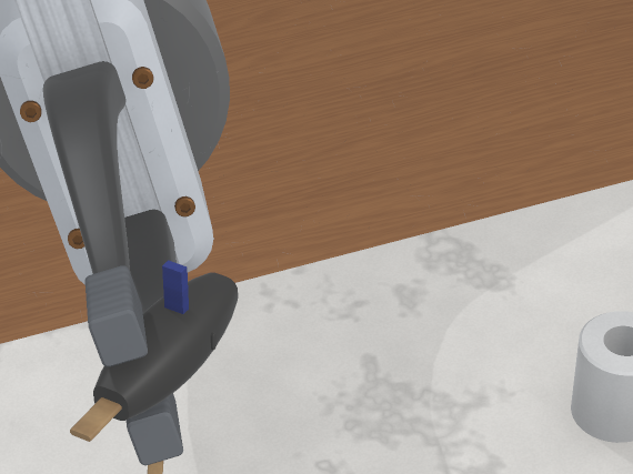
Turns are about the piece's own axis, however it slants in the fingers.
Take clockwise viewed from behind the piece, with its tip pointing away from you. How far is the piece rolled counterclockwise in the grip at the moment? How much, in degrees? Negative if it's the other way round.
17
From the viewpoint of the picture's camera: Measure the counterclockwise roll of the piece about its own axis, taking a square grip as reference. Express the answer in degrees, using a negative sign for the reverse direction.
-17
